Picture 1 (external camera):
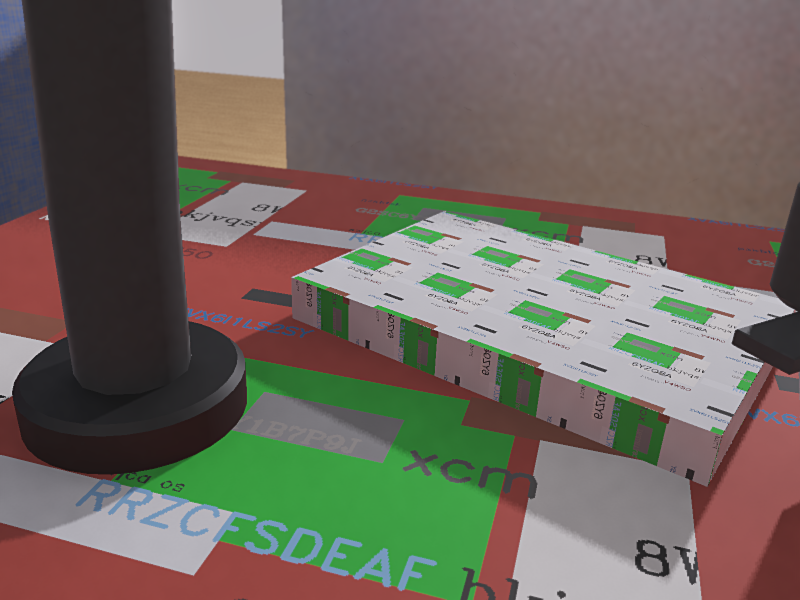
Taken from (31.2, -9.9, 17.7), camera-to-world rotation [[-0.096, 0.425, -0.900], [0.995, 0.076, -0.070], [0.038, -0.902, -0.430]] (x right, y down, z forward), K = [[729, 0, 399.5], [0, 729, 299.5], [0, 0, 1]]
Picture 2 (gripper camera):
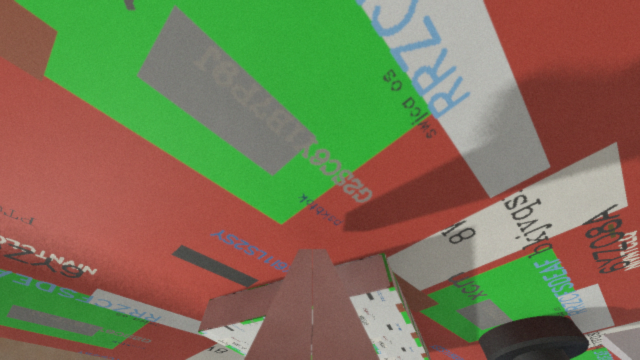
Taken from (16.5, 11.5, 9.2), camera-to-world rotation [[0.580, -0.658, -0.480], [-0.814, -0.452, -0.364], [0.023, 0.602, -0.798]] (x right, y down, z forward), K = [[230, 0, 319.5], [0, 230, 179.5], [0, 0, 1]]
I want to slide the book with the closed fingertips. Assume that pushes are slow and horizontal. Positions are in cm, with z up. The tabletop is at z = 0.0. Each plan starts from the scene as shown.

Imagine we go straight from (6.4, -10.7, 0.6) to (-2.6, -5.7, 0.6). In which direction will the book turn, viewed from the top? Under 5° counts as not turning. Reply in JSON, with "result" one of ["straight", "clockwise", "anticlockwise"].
{"result": "straight"}

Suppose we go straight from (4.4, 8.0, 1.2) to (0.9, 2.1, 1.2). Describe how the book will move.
It slides along with almost no turn.

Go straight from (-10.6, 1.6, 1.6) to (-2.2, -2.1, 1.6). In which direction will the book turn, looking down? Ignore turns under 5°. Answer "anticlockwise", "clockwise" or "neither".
clockwise
